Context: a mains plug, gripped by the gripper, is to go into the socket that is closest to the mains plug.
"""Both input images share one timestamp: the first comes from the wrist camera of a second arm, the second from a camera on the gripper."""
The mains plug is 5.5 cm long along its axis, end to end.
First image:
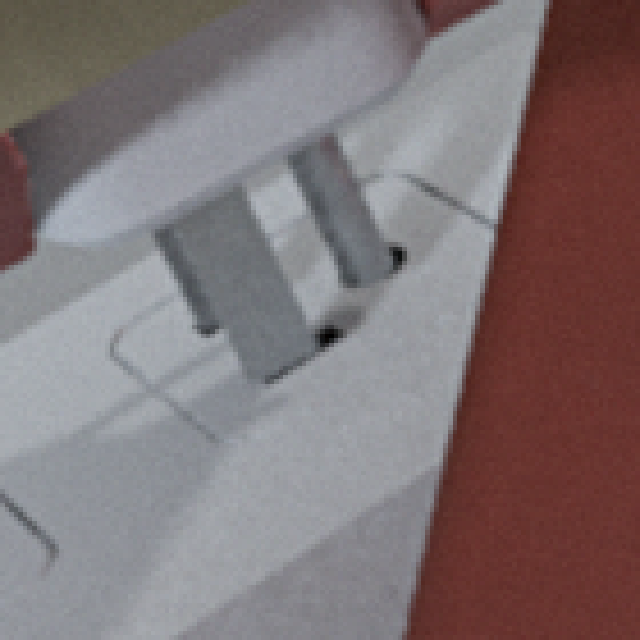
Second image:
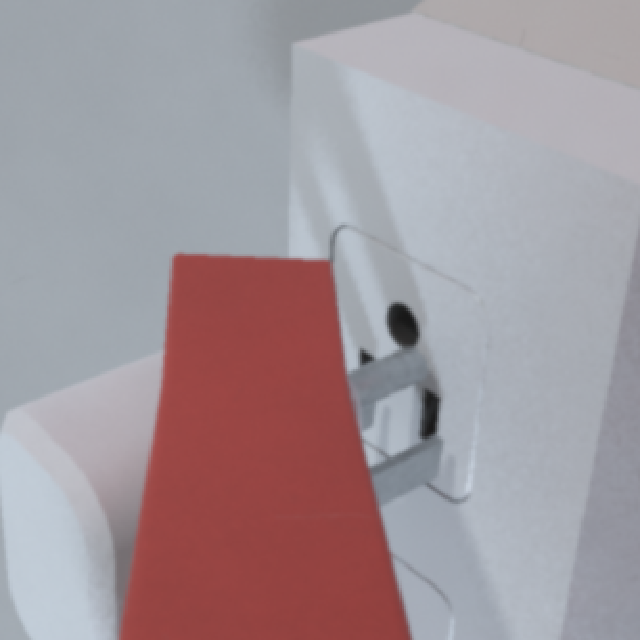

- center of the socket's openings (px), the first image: (316, 300)
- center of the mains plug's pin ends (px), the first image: (311, 309)
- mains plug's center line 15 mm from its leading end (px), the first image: (241, 164)
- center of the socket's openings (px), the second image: (399, 364)
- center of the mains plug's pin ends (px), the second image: (411, 398)
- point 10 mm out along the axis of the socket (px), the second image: (342, 389)
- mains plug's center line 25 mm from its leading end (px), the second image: (260, 469)
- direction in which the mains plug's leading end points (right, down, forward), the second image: [0.80, -0.36, 0.49]
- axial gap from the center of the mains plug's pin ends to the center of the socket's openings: 2.2 mm
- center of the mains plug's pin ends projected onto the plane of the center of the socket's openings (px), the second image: (423, 393)
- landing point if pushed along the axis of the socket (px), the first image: (320, 330)
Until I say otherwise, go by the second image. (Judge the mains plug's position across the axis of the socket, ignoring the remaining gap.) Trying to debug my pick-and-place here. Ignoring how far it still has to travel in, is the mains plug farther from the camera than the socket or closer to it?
Closer
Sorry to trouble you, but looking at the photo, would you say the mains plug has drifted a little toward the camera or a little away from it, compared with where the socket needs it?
toward
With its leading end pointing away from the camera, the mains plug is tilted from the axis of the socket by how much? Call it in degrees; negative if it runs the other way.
-0.2
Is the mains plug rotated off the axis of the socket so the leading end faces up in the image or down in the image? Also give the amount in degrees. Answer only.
0.3 degrees up
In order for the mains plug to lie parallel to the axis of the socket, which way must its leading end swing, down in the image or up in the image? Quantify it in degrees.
0.3 degrees down
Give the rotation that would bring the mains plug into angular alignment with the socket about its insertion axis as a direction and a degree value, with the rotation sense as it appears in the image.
anticlockwise 5.3 deg
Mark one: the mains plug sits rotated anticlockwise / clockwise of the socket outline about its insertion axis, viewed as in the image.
clockwise
